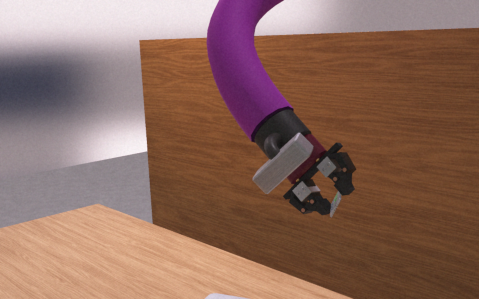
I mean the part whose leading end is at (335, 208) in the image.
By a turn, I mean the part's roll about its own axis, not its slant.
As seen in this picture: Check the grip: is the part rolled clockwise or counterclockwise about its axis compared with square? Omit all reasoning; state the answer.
counterclockwise
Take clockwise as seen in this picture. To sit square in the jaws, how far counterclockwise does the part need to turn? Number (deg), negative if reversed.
-18
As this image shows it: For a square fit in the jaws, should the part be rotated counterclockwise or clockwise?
clockwise
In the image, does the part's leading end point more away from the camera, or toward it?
toward
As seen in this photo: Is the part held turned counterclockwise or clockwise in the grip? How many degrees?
counterclockwise, 18°
